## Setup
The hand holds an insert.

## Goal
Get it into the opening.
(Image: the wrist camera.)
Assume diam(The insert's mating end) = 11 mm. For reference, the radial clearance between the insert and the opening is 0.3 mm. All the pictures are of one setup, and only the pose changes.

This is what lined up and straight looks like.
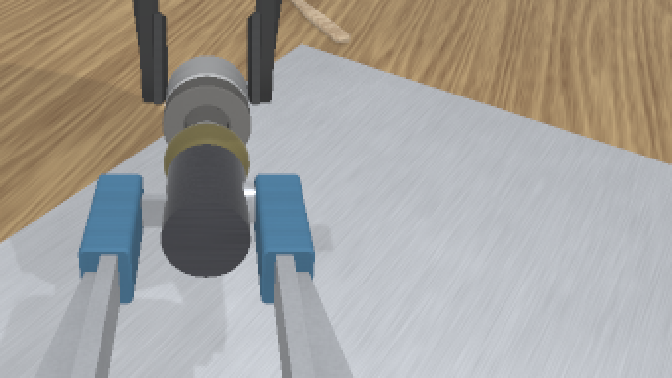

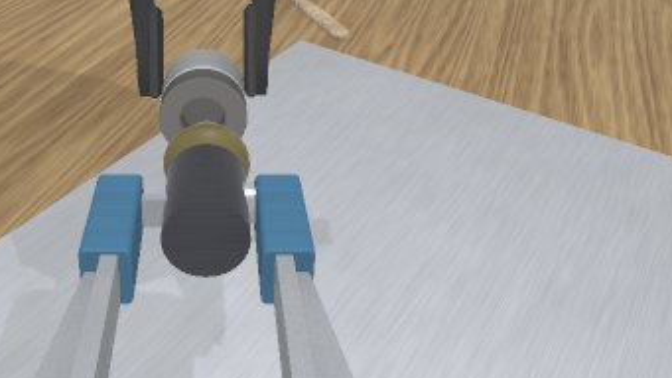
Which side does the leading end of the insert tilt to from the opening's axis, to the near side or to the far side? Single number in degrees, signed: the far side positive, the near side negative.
0
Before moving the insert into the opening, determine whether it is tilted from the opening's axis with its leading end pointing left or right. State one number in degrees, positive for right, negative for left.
0
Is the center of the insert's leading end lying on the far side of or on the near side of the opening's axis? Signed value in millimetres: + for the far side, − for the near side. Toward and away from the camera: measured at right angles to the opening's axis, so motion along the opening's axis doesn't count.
1
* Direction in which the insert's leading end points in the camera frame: [0.00, -0.45, 0.89]
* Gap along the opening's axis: 10 mm

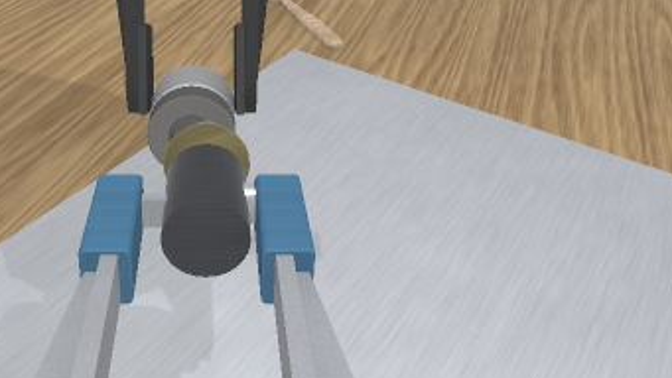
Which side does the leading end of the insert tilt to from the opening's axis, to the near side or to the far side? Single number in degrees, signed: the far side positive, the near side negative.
0
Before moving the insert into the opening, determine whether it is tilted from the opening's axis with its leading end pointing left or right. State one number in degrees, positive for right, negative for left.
0
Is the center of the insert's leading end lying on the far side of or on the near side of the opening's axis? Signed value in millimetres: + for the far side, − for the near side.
-3
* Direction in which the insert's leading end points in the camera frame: [0.00, -0.45, 0.89]
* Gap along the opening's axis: 7 mm

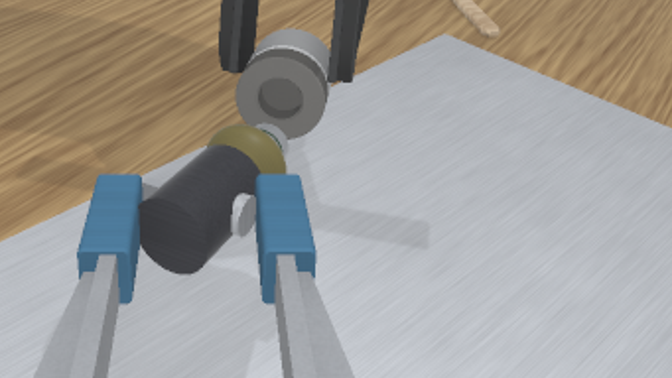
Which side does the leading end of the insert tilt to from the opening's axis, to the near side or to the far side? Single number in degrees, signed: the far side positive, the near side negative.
-7
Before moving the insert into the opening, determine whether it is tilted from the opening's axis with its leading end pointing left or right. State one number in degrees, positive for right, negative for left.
15
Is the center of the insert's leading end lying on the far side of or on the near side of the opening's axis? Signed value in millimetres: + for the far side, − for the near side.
6
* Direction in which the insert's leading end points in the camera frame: [0.51, -0.43, 0.74]
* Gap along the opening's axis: 12 mm

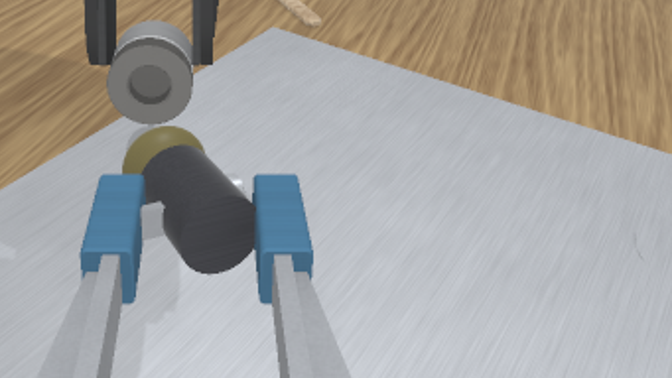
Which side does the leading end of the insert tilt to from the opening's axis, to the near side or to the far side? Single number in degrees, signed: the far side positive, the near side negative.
6
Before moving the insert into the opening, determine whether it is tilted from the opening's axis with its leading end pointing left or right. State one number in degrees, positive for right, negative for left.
-23
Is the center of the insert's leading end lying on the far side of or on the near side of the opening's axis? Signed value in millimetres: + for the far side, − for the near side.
7
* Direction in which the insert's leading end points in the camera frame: [-0.41, -0.40, 0.82]
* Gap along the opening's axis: 22 mm

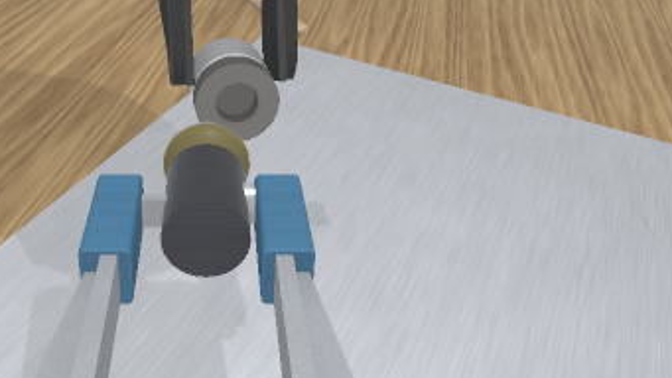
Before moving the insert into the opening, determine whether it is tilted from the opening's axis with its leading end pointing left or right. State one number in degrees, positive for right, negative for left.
7
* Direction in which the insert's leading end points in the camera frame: [0.00, -0.45, 0.89]
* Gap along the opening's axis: 17 mm
